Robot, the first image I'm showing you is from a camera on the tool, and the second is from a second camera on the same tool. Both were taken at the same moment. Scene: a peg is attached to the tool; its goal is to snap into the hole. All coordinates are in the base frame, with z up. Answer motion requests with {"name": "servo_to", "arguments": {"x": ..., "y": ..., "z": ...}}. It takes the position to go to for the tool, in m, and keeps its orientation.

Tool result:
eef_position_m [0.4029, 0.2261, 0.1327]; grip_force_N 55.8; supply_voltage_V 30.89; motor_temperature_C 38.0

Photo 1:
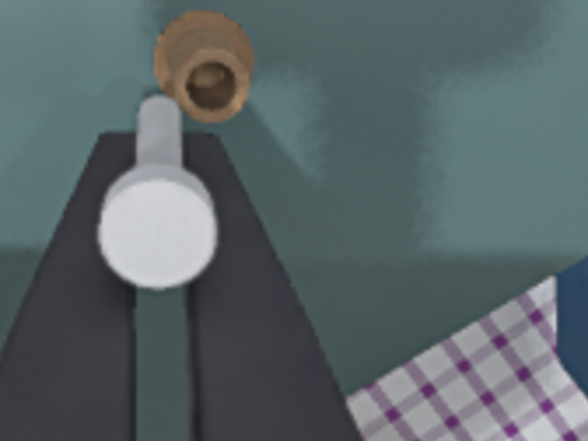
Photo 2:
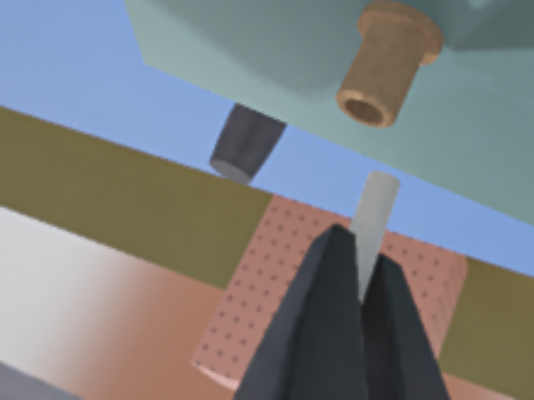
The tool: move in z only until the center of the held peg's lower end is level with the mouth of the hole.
{"name": "servo_to", "arguments": {"x": 0.4029, "y": 0.2261, "z": 0.1254}}
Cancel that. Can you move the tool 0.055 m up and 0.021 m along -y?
{"name": "servo_to", "arguments": {"x": 0.4029, "y": 0.2051, "z": 0.1877}}
